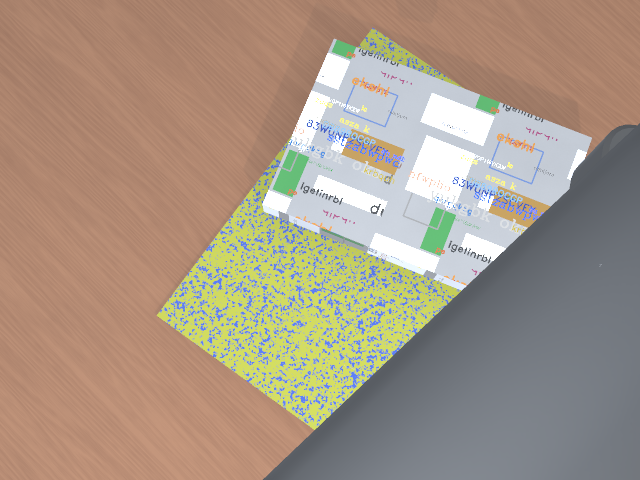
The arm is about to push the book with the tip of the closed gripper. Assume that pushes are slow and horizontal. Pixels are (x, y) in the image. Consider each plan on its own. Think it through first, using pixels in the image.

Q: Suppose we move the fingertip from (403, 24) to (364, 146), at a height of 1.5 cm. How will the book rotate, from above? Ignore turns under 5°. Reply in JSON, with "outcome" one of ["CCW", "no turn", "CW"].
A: Center of mass: (426, 174)
Looking along the push, its line passes 4.8 cm right of the center of mass.
Pushing on the right turns it counterclockwise.
Answer: {"outcome": "CCW"}

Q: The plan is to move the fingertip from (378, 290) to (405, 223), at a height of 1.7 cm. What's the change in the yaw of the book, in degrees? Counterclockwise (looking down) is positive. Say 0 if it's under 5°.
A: Center of mass: (426, 174)
Looking along the push, its line passes 0.2 cm left of the center of mass.
That leaves almost no lever to turn it.
Answer: 0

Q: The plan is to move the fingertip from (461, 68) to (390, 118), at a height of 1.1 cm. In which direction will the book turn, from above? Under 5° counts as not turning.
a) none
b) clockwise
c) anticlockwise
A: Center of mass: (426, 174)
Looking along the push, its line passes 4.8 cm right of the center of mass.
Pushing on the right turns it counterclockwise.
Answer: c

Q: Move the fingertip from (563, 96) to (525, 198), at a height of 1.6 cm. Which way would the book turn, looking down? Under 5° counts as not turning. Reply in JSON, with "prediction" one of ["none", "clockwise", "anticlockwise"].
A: Center of mass: (426, 174)
Looking along the push, its line passes 7.0 cm left of the center of mass.
Pushing on the left turns it clockwise.
Answer: {"prediction": "clockwise"}

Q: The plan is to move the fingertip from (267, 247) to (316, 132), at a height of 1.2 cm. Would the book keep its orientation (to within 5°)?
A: Center of mass: (426, 174)
Looking along the push, its line passes 8.4 cm left of the center of mass.
Pushing on the left turns it clockwise.
Answer: No.

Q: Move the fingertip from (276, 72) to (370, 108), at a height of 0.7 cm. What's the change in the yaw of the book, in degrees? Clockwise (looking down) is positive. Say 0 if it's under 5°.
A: Center of mass: (426, 174)
Looking along the push, its line passes 3.2 cm left of the center of mass.
Pushing on the left turns it clockwise.
Answer: 7
